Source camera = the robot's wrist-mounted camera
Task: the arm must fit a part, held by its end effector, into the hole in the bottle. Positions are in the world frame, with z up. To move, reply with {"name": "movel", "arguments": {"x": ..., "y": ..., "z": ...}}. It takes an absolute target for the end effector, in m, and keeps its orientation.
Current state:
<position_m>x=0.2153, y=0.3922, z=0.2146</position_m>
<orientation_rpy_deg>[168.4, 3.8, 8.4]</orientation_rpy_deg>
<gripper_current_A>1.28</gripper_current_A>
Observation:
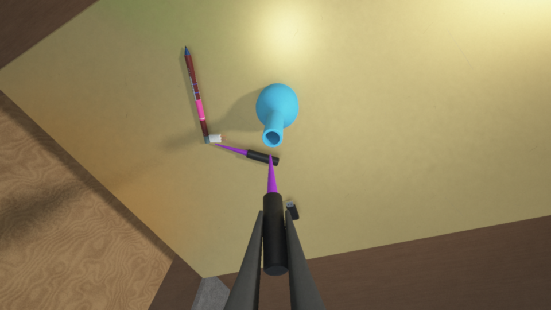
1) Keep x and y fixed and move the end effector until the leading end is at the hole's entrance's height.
{"name": "movel", "arguments": {"x": 0.2153, "y": 0.3922, "z": 0.2094}}
